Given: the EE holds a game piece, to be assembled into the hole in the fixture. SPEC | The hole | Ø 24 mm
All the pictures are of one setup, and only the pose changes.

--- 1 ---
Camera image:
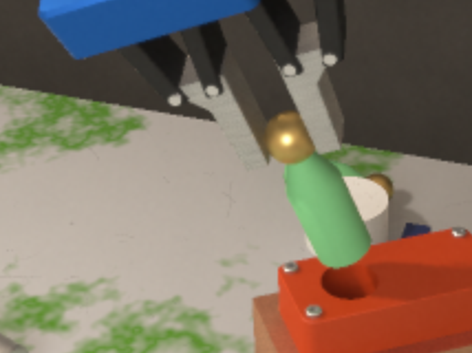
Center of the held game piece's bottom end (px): (344, 247)
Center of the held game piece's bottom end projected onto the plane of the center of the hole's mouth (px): (344, 280)

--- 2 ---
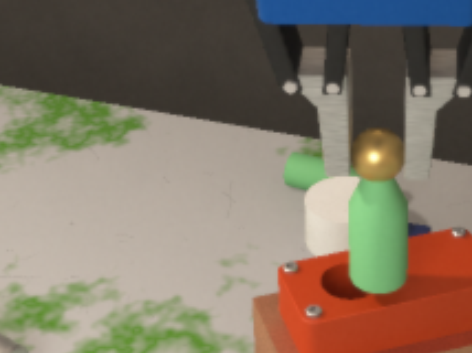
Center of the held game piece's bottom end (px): (378, 274)
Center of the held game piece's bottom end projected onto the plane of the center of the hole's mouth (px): (378, 292)

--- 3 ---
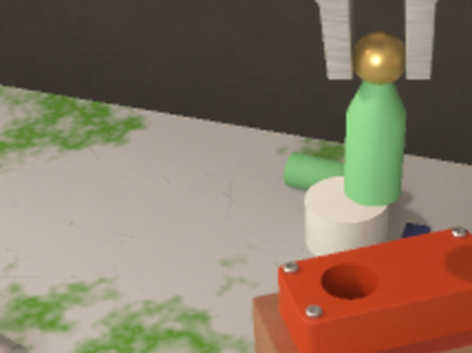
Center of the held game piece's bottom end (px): (372, 191)
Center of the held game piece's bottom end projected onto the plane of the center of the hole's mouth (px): (371, 266)

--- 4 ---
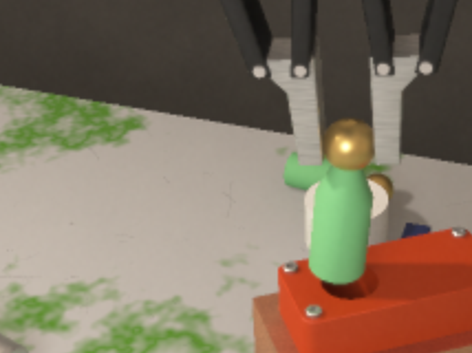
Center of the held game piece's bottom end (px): (336, 265)
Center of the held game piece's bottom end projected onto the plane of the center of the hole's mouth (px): (336, 280)

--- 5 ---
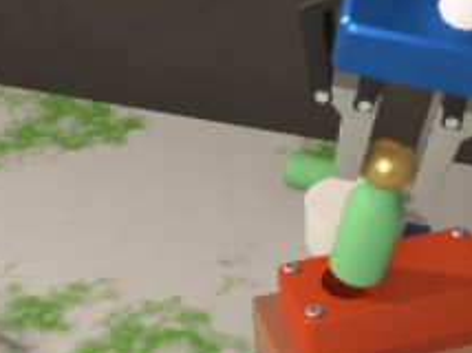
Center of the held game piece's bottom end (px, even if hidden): (357, 264)
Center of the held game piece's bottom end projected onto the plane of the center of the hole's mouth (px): (357, 284)

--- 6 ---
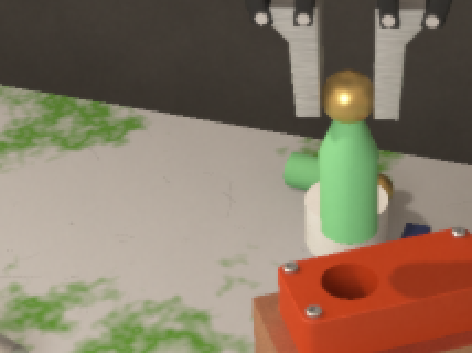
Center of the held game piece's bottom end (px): (349, 228)
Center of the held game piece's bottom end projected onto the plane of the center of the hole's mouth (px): (349, 281)

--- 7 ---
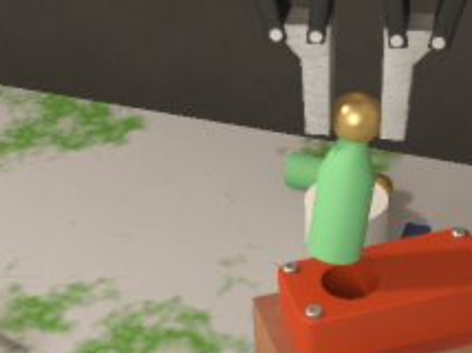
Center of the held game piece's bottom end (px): (334, 250)
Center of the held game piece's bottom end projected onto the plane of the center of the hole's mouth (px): (334, 274)

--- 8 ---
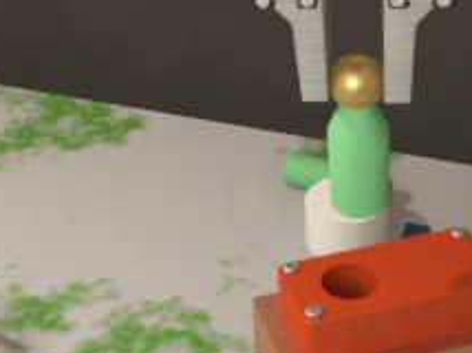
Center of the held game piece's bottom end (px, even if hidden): (360, 198)
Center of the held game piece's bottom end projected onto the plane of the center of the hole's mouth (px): (360, 287)
